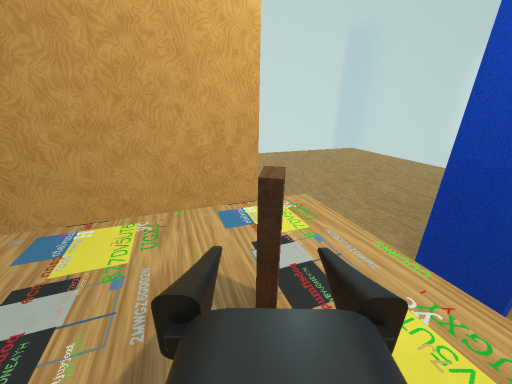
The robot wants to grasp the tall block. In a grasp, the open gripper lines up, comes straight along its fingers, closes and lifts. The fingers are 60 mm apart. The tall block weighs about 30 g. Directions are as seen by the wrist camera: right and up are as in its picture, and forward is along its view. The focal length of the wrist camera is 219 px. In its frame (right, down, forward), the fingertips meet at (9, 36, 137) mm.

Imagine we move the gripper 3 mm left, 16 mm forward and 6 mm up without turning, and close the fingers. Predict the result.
It's held firmly, and lifts cleanly.

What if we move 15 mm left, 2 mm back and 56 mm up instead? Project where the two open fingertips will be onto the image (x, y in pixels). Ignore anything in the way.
(196, 158) and (293, 160)

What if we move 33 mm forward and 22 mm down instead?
(228, 266) and (305, 267)
